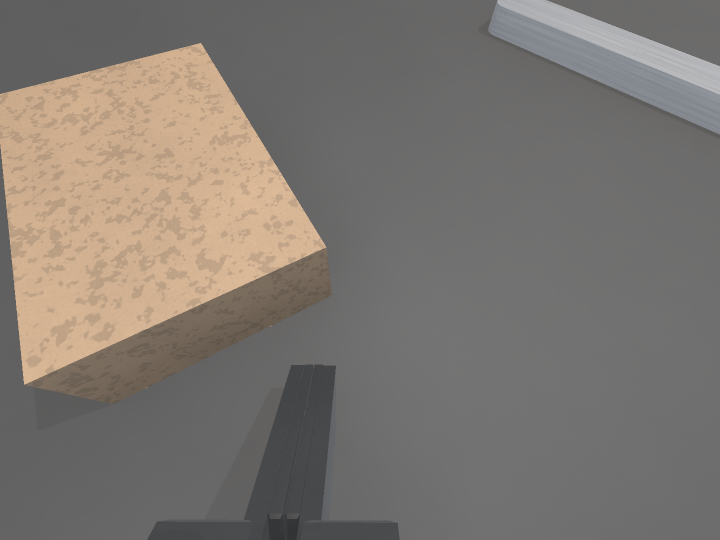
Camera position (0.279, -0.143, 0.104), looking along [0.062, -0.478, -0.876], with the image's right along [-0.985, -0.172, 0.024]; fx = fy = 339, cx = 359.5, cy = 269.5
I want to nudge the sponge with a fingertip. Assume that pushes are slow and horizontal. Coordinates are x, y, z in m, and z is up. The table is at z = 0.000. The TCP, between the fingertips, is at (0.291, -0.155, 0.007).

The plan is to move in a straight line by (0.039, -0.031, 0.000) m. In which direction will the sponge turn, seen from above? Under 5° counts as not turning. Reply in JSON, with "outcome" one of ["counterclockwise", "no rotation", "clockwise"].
{"outcome": "no rotation"}
